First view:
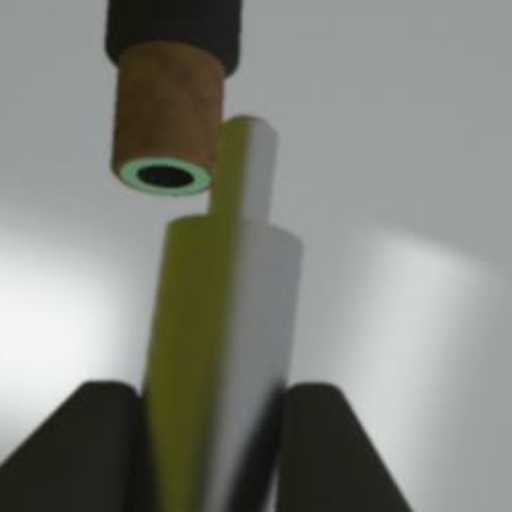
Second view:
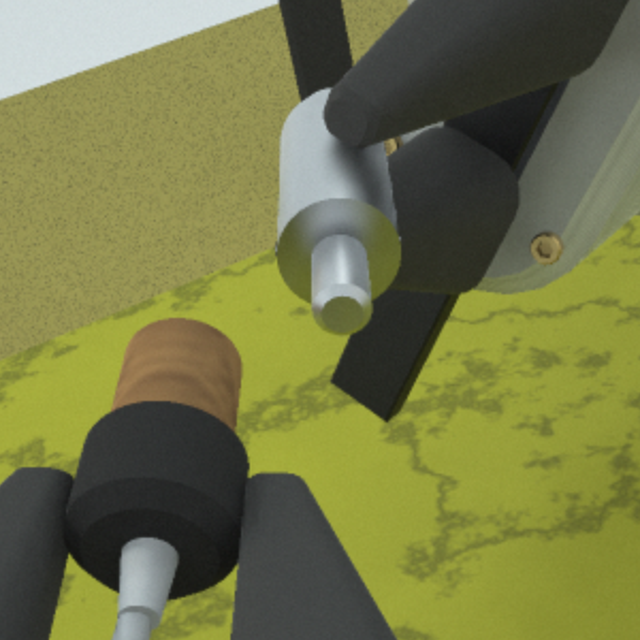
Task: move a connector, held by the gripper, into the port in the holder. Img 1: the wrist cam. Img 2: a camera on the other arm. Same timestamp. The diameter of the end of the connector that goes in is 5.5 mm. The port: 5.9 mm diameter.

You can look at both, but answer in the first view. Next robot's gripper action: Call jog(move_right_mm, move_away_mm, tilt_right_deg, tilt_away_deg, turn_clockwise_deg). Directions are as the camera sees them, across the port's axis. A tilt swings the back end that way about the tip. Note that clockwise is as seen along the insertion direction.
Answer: jog(-7.7, 13.8, 5, -1, 0)
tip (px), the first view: (249, 125)
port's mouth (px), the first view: (165, 176)
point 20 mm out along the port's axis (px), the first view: (154, 367)
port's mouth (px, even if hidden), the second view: (184, 363)
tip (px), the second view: (342, 314)
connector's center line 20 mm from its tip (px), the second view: (336, 214)
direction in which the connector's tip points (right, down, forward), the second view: [0.01, 0.62, -0.78]
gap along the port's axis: 0 mm
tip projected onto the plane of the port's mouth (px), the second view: (342, 316)
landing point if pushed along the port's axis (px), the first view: (249, 121)
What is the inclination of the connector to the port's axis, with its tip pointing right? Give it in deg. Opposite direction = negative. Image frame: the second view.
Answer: 1
